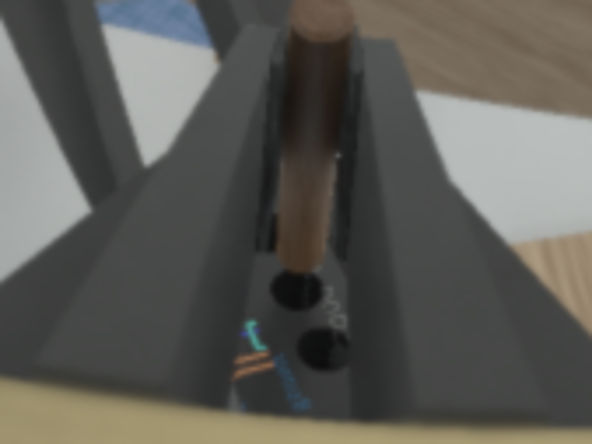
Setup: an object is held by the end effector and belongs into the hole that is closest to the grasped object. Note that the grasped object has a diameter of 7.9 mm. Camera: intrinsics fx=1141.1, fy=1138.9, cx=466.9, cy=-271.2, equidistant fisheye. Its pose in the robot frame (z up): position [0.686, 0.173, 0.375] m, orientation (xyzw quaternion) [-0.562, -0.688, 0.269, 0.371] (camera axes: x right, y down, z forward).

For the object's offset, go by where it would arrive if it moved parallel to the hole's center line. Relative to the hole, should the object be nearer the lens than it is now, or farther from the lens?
Nearer

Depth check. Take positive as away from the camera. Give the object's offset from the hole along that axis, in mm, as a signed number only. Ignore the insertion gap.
+2.5

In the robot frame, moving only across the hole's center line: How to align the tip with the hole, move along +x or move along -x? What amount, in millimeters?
2.5 mm +x

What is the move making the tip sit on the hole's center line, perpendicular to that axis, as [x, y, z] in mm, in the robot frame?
[2.5, 0.1, 0.4]

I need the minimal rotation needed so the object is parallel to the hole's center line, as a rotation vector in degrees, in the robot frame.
[1, -11, -1]

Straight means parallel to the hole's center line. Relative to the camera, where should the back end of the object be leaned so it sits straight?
Away from the camera

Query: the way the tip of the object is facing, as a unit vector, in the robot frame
[-0.05, 0.05, -1.00]
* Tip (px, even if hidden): [300, 254]
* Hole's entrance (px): [297, 289]
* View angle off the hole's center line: 34°
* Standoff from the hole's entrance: 7.3 mm
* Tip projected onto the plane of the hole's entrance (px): [298, 277]
